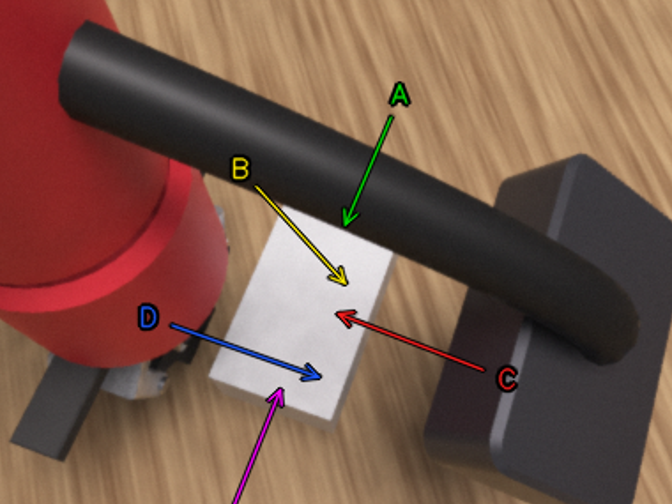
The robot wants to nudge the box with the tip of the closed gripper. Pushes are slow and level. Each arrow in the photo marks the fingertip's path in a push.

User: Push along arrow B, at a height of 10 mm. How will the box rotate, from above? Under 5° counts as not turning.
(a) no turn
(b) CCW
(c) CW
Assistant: c
